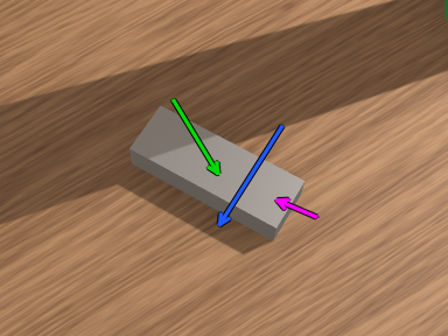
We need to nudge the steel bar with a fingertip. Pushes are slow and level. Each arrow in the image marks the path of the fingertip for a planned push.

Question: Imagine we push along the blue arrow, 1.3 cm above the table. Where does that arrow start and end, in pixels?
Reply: From (281, 126) to (219, 224)

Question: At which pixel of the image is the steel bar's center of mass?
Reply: (215, 172)

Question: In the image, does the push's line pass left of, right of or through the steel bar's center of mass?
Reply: Right of it

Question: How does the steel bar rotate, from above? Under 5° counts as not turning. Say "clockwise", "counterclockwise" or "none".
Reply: clockwise
